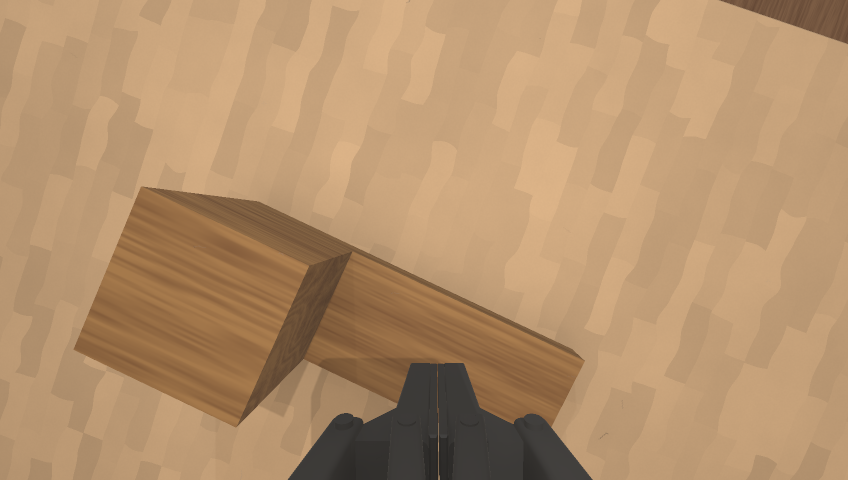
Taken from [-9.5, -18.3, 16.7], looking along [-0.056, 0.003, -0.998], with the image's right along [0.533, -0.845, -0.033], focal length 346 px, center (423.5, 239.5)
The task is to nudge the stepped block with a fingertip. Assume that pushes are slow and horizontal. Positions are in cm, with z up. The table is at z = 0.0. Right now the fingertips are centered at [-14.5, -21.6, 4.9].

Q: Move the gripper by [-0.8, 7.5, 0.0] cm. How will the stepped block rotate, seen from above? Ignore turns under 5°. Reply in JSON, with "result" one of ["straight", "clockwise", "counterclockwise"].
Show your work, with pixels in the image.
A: The push goes from [437, 395] to [243, 299].
In the image, it goes mostly left.
The center of mass is at [316, 310]. Projected to the push's height, it's at [294, 327].
The push's line passes through the center of mass.
Pushing left, through the center of mass, slides it with almost no turn.
Answer: {"result": "straight"}

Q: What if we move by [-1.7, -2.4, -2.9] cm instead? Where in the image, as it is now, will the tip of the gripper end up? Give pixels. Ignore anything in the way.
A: [463, 423]

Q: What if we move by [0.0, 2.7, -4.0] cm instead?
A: [387, 321]

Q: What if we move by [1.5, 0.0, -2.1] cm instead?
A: [457, 339]

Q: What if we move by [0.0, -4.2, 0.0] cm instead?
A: [539, 459]
